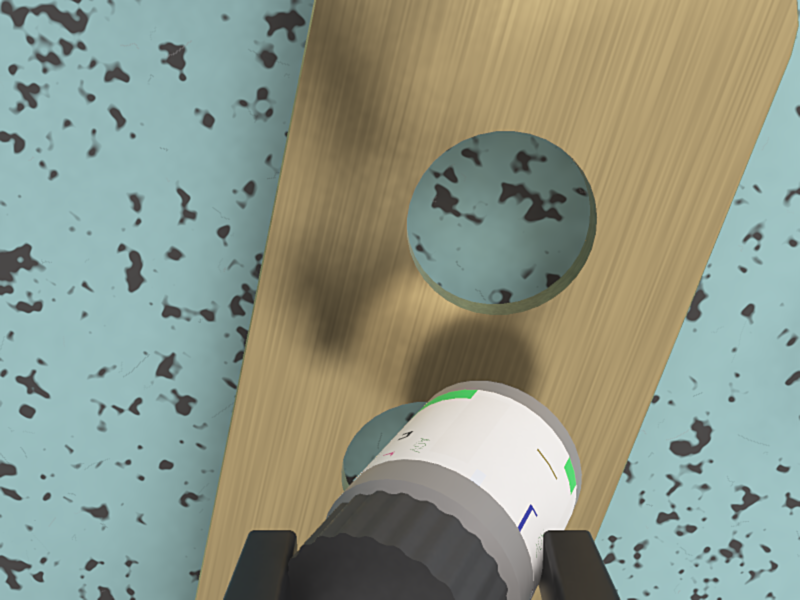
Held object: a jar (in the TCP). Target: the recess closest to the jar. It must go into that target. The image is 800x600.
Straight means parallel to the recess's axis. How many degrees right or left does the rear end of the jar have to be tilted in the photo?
26° right.
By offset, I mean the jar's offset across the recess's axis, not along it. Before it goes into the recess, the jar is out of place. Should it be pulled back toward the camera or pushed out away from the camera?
Pushed out
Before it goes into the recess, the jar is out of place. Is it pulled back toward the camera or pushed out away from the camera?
Pulled back
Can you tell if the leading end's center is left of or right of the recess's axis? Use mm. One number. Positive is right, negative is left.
16
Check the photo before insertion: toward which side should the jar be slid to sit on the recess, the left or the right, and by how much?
The left, 16 mm
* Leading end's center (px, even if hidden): [497, 456]
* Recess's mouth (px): [425, 476]
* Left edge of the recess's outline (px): [342, 486]
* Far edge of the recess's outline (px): [435, 545]
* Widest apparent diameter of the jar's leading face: 159 px
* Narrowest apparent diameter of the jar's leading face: 125 px
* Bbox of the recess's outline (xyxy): [341, 402, 509, 546]
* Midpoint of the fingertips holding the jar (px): [419, 559]
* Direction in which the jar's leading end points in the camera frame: [0.44, -0.33, 0.83]
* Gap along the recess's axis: 16 mm
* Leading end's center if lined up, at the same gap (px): [427, 517]
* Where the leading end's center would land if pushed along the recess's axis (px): [489, 419]
